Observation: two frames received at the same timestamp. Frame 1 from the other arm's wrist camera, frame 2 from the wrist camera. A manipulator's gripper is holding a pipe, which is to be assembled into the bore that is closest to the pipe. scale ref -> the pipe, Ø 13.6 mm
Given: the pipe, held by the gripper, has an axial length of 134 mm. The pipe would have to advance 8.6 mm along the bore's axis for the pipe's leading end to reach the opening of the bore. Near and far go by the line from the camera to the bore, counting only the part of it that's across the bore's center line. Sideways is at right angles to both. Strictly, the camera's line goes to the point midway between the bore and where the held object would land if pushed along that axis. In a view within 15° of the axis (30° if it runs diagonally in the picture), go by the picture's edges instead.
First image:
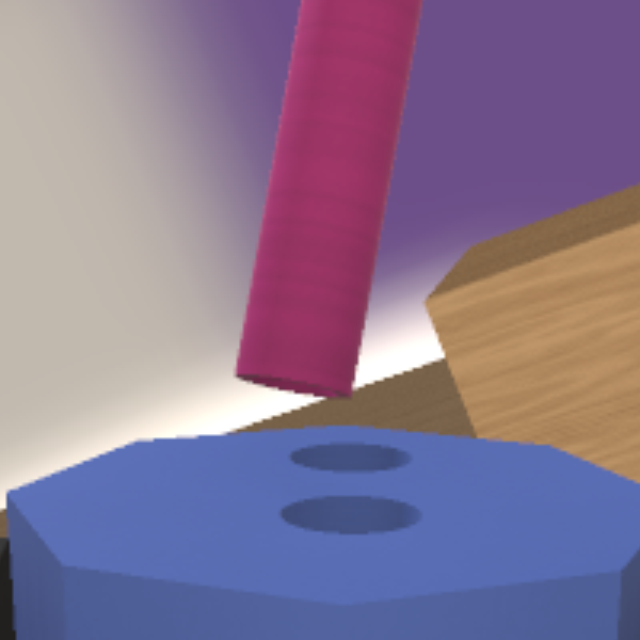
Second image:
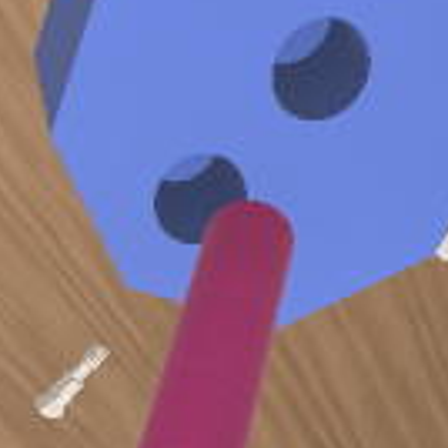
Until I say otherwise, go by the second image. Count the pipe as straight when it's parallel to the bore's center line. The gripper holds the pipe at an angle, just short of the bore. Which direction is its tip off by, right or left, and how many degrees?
Right, 19 degrees
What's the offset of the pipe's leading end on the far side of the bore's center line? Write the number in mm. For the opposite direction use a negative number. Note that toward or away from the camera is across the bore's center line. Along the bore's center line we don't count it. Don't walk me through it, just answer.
+5
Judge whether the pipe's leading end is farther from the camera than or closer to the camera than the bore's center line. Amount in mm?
5 mm farther
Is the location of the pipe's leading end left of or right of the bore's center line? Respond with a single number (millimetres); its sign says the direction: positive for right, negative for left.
+5
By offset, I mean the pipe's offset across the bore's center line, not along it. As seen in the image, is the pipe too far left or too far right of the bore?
Too far right
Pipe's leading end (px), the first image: (293, 386)
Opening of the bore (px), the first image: (350, 457)
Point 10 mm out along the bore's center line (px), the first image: (351, 372)
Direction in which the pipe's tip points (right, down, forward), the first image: [-0.18, 0.98, 0.02]
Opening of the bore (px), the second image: (200, 200)
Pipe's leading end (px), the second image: (249, 241)
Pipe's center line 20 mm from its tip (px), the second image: (228, 316)
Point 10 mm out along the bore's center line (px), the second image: (211, 228)
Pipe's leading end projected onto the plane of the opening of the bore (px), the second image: (239, 216)
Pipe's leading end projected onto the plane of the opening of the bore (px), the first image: (293, 460)
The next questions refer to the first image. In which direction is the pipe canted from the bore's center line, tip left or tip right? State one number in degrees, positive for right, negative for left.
-10
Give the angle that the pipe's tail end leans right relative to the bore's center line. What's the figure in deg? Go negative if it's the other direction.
+10
